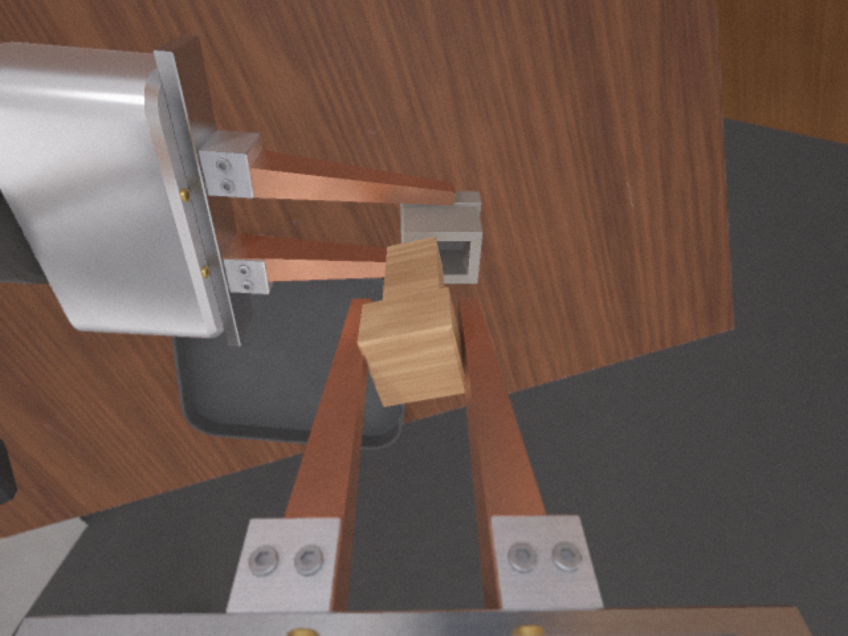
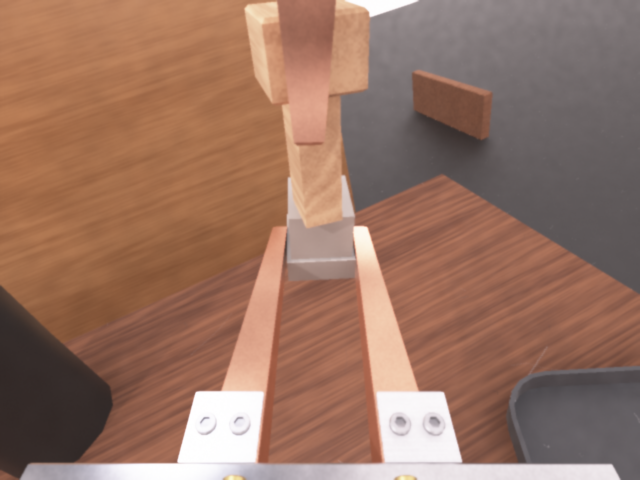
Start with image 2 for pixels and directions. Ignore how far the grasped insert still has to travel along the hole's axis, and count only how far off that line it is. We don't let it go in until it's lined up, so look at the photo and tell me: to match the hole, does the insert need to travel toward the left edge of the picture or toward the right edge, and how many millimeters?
Toward the right edge, 1 mm
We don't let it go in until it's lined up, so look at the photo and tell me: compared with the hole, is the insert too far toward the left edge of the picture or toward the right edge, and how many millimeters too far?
Toward the left edge, 1 mm
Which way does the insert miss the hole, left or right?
left
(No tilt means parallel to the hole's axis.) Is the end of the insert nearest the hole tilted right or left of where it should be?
right
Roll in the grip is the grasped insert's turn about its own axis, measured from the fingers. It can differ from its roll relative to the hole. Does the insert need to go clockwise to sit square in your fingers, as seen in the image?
Yes
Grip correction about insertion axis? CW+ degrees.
+14°
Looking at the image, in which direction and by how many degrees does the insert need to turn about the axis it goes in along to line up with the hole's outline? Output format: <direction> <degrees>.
clockwise 14
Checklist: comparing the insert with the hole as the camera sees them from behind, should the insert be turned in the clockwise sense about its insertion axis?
Yes
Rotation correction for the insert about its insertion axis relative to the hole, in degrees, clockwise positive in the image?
+14
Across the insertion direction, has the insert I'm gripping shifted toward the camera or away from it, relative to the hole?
It has shifted toward the camera.
